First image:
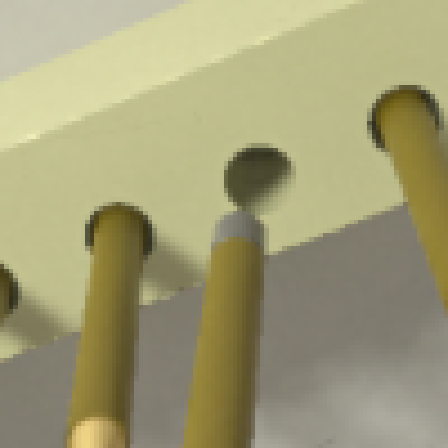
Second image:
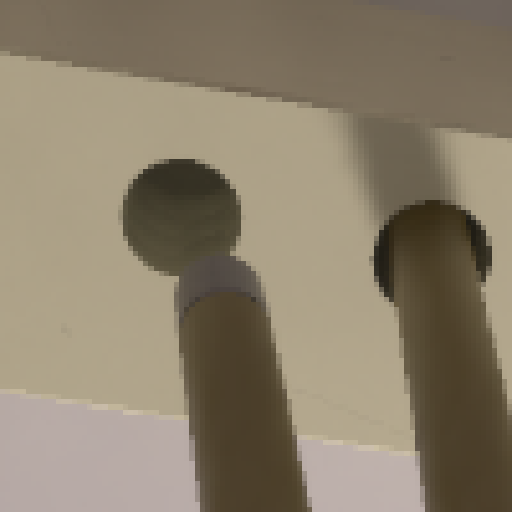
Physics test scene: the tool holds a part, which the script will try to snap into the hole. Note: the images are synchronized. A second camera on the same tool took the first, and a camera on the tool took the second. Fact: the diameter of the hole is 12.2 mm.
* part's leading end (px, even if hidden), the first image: (240, 234)
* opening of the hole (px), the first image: (259, 180)
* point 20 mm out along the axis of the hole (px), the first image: (265, 224)
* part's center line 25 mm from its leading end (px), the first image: (232, 305)
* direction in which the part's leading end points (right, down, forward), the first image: [0.04, -0.56, 0.83]
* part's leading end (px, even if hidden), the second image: (218, 295)
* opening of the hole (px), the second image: (181, 218)
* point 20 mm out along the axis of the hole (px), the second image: (175, 286)
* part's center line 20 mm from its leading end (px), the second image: (232, 378)
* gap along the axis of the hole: 20.0 mm
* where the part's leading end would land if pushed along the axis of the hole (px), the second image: (222, 226)
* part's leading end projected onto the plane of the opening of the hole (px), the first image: (236, 188)
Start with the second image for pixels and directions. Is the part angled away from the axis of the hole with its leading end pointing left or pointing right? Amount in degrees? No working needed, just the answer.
left, 4 degrees
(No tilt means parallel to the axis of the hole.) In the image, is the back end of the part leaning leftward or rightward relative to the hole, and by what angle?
Rightward, 4°
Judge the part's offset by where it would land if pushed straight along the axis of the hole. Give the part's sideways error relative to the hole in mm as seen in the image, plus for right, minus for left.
+4.1 mm
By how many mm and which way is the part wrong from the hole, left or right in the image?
4.1 mm right
